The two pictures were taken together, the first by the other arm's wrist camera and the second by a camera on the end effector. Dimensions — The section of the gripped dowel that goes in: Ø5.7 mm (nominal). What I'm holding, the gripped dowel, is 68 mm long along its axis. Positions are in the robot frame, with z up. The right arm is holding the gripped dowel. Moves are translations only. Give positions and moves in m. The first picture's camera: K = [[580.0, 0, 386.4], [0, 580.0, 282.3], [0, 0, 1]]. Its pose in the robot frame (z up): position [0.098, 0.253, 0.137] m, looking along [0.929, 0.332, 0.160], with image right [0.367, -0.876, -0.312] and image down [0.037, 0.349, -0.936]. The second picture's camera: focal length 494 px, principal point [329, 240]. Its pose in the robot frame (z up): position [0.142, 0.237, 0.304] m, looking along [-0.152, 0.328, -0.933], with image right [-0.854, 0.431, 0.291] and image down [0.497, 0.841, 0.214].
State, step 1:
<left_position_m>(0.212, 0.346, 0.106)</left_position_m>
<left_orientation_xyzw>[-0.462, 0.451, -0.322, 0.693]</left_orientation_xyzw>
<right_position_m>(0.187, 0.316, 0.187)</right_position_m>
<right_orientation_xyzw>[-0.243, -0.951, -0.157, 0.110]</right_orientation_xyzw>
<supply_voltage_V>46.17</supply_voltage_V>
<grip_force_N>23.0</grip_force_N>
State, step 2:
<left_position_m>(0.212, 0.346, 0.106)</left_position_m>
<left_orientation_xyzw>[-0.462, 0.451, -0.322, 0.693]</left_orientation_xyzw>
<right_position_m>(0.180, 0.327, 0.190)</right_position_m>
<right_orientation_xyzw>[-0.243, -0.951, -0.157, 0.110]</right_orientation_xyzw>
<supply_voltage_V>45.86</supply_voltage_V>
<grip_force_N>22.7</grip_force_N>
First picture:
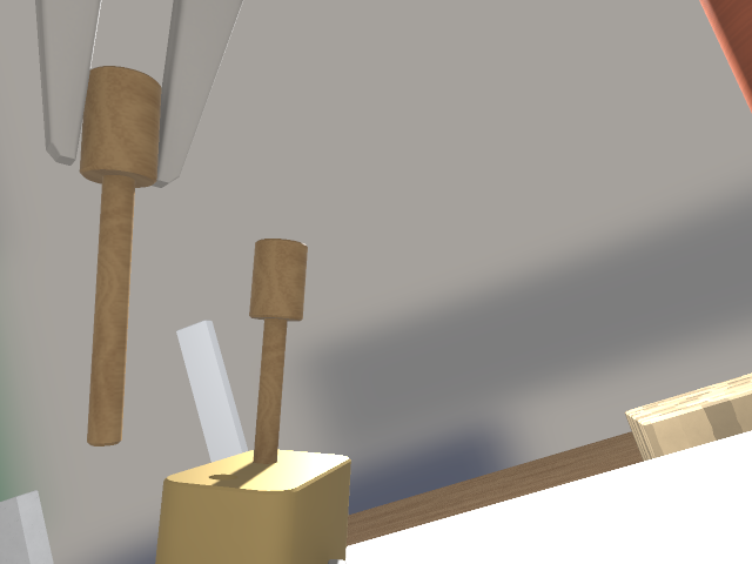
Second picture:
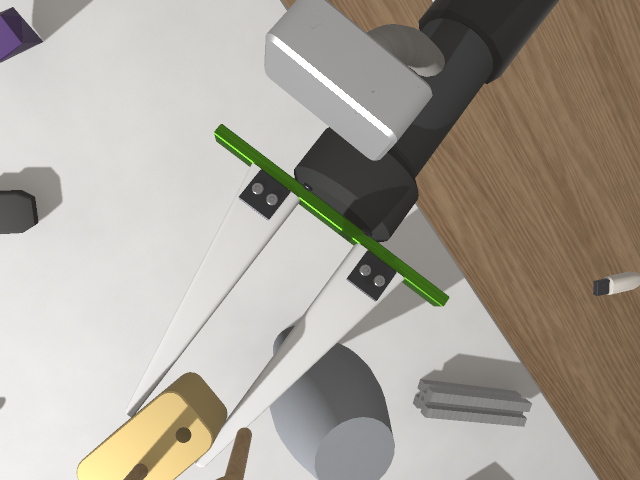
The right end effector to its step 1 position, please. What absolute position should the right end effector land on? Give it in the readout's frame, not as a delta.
(0.187, 0.316, 0.187)

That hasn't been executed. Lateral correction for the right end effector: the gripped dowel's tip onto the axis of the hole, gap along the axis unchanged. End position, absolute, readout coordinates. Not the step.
(0.202, 0.319, 0.184)

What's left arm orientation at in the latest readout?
[-0.462, 0.451, -0.322, 0.693]
